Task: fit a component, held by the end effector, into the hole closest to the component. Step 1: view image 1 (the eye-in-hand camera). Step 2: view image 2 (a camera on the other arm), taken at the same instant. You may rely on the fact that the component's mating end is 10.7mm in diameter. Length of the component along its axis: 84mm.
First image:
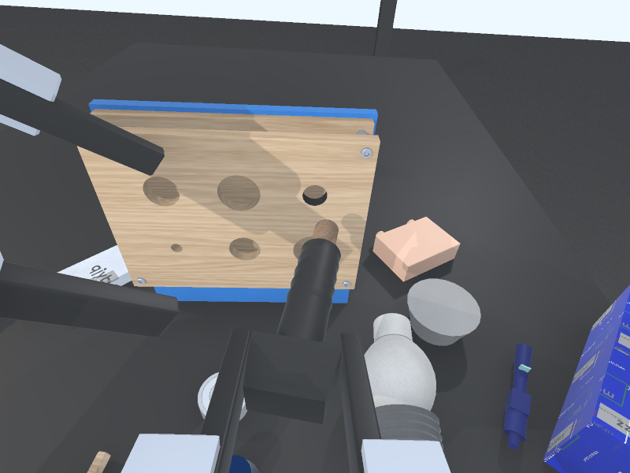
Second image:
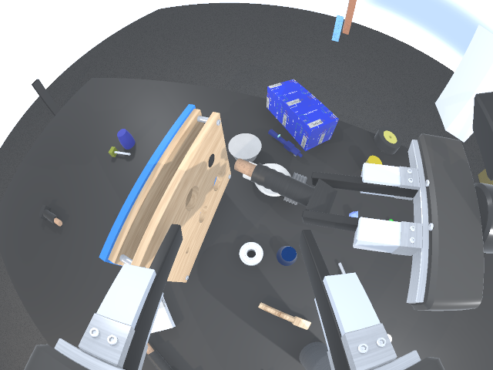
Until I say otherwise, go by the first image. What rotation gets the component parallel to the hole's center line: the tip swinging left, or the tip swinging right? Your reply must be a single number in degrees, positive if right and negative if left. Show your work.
Tip at (327, 228)
50 mm back along its center line: (306, 313)
If it were straight, that would be at (333, 319)
The difference has a component of 26.9 px left
At about 2.86 px/mm, that's 26.9 / 2.86 = 9.4 mm
Its tail end leans asin(9.4 / 50) = 11° that way, so its tip points right
Answer: -11

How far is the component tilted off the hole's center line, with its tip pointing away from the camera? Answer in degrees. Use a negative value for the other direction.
4

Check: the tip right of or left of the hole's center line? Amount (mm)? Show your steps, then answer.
Tip at (327, 228), hole at (314, 195)
Gap along the axis ≈ 21.3 mm
Pushed straight in, it lands at (325, 200)
Its miss has a component of 9.8 px right
Scale that way ≈ 2.03 px/mm
Offset = 9.8 / 2.03 = 4.8 mm
Answer: right, 4.8 mm

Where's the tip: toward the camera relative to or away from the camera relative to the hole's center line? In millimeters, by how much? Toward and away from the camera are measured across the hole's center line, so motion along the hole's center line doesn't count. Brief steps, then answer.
The first image: tip at (327, 228), hole at (314, 195)
The second image: tip at (237, 163), hole at (211, 160)
Let g be the gap along the axis, d the offset away from the first image's camera, and s the offset to the right in the first image
s ≈ 4.8 mm
In the first image it looks 14.9 mm out along the axis: 0.57 g + 0.82 d - 0.02 s = 14.9
In the second image it looks 21.7 mm out along the axis: 0.93 g + 0.34 d + 0.15 s = 21.7
Solving: g = 21.3 mm, d = 3.5 mm
Answer: away, 3.5 mm
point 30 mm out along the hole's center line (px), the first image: (316, 235)
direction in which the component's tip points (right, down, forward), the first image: [0.17, -0.61, 0.77]
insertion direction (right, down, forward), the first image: [-0.02, -0.66, 0.75]
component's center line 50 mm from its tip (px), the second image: (291, 188)
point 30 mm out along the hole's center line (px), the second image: (244, 169)
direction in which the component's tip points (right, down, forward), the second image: [-0.87, -0.40, 0.29]
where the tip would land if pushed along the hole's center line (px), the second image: (214, 157)

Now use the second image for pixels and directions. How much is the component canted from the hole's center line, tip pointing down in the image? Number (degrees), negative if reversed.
-8

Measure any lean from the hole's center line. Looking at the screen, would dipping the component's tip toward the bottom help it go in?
Yes
